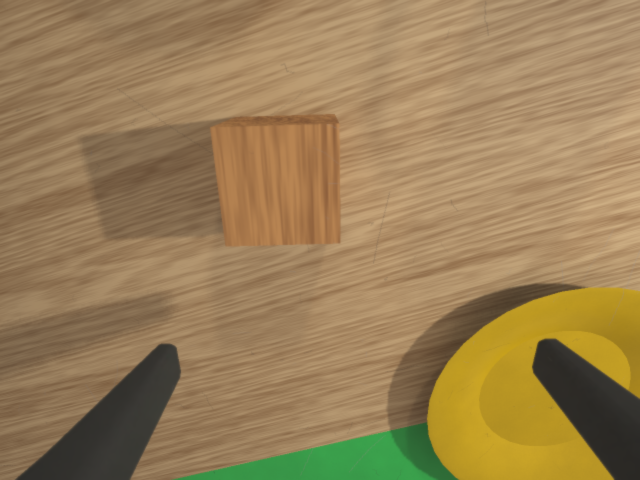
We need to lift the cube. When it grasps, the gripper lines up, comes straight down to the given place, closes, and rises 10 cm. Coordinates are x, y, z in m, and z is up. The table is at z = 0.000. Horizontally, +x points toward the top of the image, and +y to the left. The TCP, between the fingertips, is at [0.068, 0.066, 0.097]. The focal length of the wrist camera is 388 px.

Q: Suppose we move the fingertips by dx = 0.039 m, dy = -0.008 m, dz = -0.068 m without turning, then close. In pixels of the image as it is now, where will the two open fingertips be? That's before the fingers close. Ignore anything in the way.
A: [240, 176] and [489, 173]

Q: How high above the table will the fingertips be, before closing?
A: 0.029 m

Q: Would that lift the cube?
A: No

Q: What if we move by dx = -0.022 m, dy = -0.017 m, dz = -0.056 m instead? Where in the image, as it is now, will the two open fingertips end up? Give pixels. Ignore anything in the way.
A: [264, 315] and [496, 312]

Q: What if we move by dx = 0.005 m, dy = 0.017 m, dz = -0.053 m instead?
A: [178, 265] and [430, 261]

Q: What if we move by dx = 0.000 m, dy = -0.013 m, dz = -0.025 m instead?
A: [238, 312] and [534, 308]
